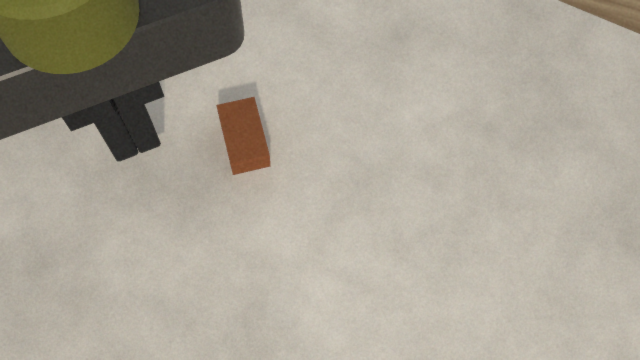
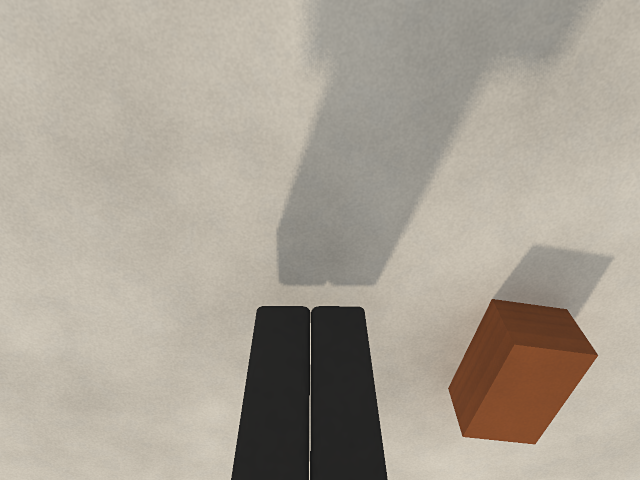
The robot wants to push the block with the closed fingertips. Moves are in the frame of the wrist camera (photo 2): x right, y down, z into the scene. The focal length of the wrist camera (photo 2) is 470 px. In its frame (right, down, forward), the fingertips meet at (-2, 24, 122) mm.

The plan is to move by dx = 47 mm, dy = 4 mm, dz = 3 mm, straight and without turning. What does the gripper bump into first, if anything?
The block
